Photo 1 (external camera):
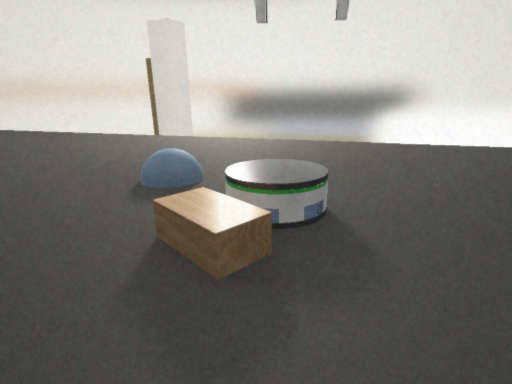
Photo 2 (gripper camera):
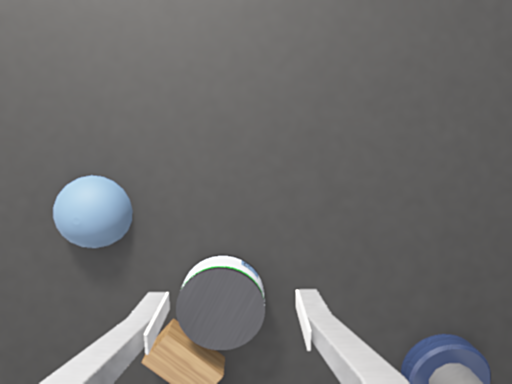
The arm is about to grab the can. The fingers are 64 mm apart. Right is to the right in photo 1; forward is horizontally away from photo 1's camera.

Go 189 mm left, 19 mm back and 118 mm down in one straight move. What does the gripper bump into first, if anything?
Nothing
